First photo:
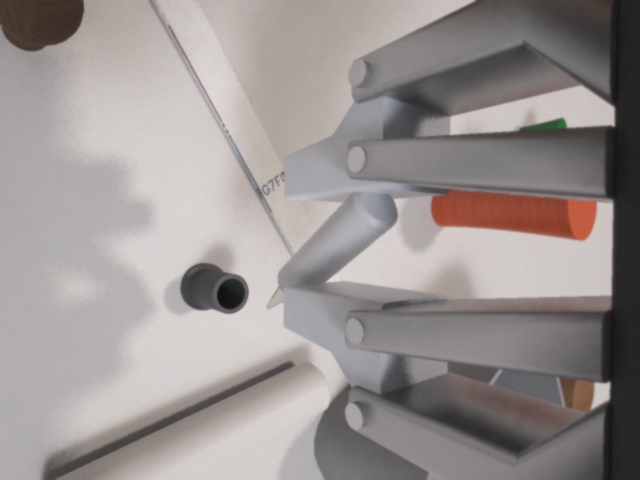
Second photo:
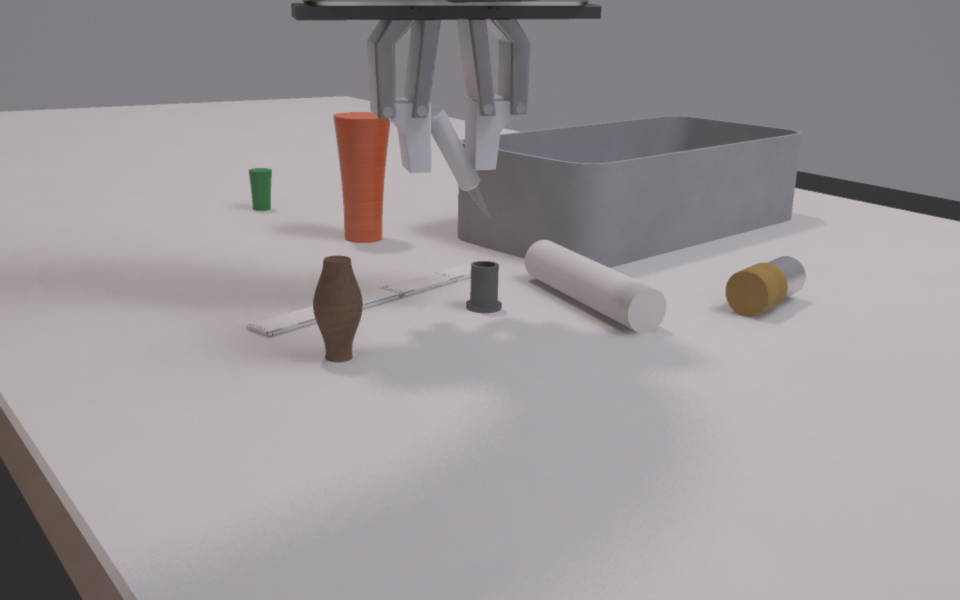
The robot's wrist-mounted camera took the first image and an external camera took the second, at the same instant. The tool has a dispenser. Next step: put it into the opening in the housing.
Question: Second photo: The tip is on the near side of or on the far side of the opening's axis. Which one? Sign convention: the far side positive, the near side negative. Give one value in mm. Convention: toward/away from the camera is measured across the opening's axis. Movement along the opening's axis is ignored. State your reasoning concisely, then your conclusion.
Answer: The second photo: tip at (488, 217), opening at (484, 264)
The first photo: tip at (267, 307), opening at (231, 294)
Let g be the gap along the axis, d the offset away from the second photo's camera, and s the offset to the right in the second photo
s ≈ 0.9 mm
In the second photo it looks 22.3 mm out along the axis: 0.97 g + 0.26 d = 22.3
In the first photo it looks 11.3 mm out along the axis: 0.49 g + 0.87 d + 0.04 s = 11.3
Solving: g = 23.0 mm, d = 0.0 mm
=> 0.0
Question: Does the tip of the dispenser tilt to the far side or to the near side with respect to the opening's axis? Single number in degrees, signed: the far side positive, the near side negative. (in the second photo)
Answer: 17
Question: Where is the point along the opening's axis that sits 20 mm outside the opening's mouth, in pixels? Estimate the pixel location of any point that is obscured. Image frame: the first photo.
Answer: (263, 302)
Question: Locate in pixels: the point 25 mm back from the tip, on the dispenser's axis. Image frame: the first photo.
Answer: (304, 272)
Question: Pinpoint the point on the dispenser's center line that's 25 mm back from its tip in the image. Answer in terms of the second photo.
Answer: (465, 174)
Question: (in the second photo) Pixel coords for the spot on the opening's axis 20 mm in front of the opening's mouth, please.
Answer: (485, 223)
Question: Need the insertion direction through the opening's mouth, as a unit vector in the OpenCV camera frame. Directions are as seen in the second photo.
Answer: [-0.02, 0.95, 0.30]
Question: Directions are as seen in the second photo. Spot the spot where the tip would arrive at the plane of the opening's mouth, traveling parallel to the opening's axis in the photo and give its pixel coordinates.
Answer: (486, 264)
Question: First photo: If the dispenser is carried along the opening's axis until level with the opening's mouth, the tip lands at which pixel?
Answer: (230, 296)
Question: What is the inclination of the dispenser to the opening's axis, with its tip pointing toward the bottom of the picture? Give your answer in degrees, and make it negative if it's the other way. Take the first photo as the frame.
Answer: 25
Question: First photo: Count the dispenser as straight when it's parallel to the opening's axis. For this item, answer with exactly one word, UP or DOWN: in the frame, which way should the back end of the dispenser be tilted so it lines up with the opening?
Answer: DOWN
